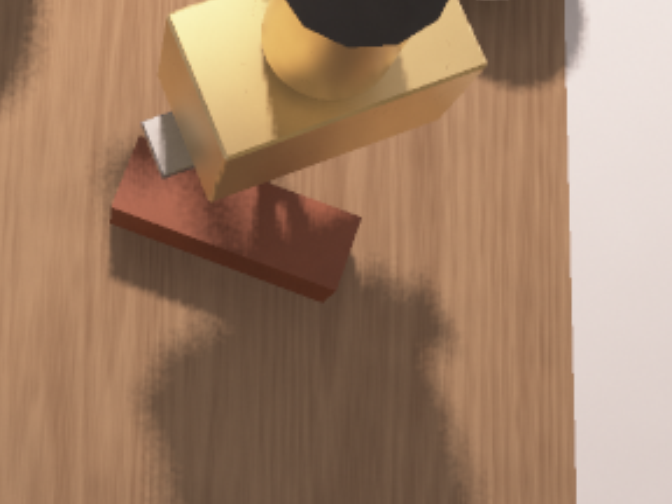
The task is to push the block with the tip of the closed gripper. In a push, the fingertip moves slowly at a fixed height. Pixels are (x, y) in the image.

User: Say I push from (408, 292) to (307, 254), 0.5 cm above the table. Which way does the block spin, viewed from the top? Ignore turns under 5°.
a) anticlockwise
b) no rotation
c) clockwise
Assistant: b
